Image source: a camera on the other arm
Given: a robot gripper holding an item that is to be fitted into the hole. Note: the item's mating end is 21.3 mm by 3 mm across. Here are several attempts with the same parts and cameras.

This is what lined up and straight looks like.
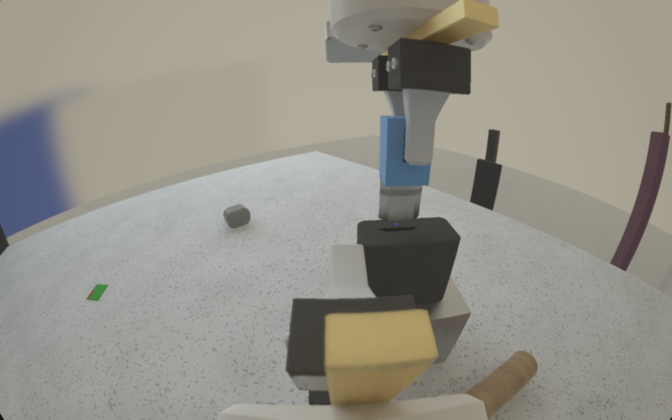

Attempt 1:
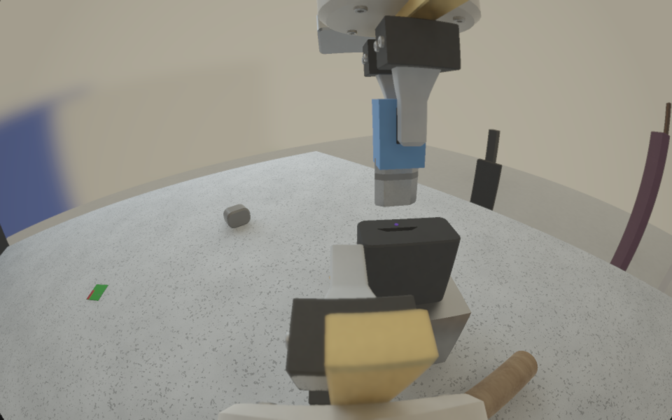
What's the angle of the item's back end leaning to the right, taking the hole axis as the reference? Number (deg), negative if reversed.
-2

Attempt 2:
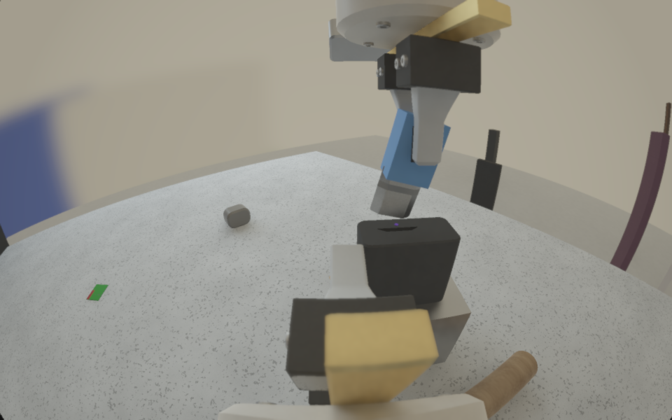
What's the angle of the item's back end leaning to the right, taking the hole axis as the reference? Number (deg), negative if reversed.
15

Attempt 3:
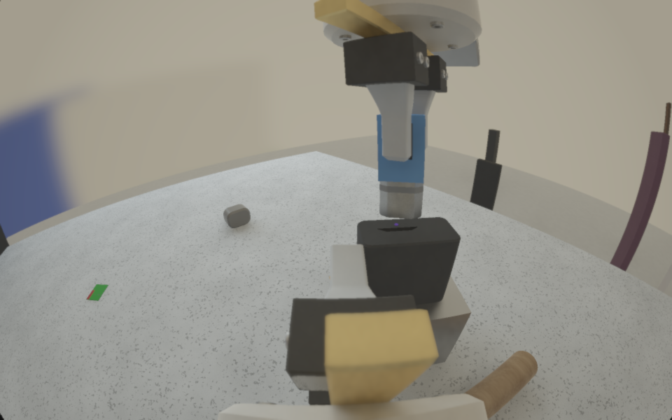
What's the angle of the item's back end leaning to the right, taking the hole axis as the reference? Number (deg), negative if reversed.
-3
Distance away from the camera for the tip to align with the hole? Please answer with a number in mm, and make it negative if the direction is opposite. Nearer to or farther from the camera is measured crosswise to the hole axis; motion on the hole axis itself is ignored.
-0.1

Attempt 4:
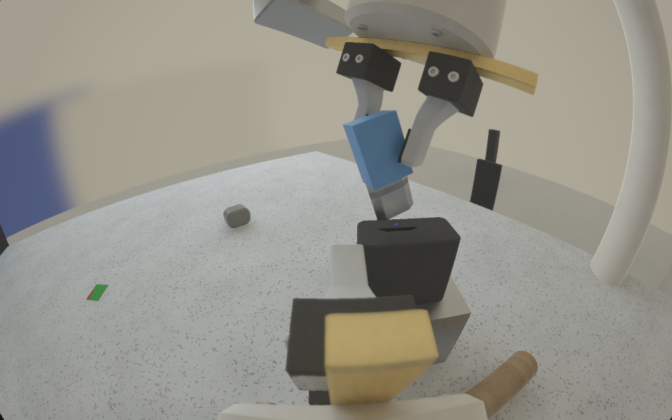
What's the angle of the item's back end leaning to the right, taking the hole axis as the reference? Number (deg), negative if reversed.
-17
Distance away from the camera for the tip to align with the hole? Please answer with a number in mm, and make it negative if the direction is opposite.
-1.8

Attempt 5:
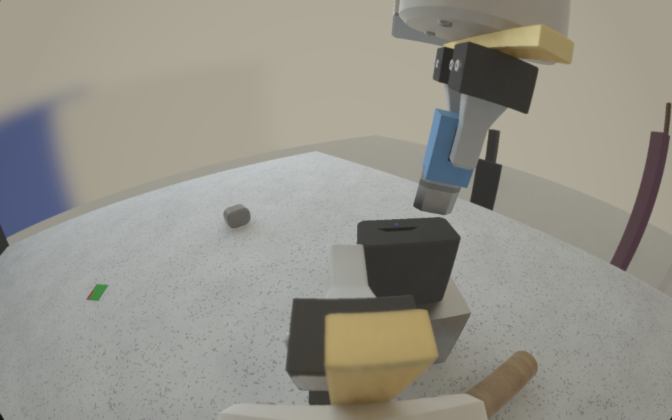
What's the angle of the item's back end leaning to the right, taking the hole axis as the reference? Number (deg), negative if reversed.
9
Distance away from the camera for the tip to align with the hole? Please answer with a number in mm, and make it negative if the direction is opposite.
-6.1

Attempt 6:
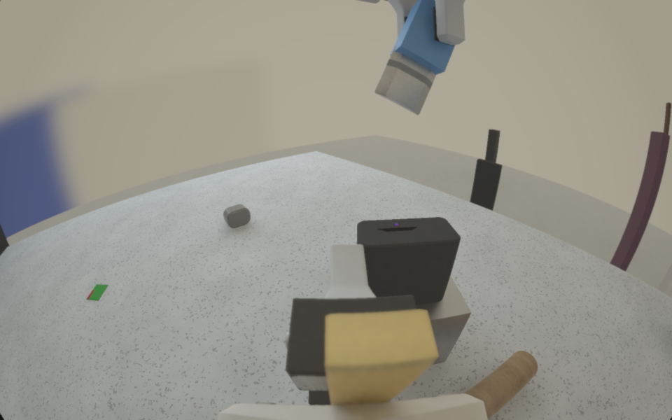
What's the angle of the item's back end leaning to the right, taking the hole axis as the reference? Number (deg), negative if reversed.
22
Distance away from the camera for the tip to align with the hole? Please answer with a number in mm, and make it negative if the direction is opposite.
7.2

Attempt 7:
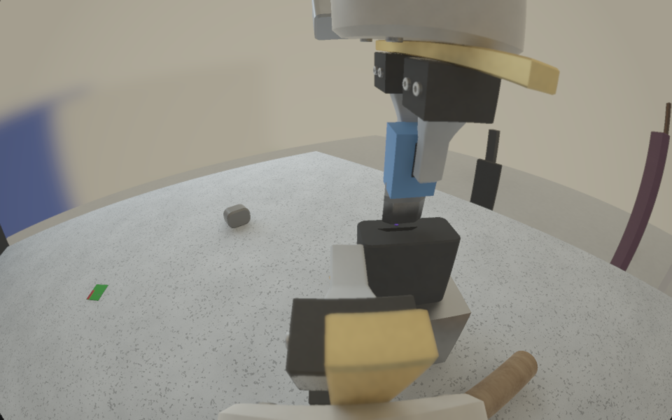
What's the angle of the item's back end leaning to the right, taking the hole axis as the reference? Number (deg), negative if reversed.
3
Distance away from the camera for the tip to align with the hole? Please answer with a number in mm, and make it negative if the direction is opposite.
-1.7
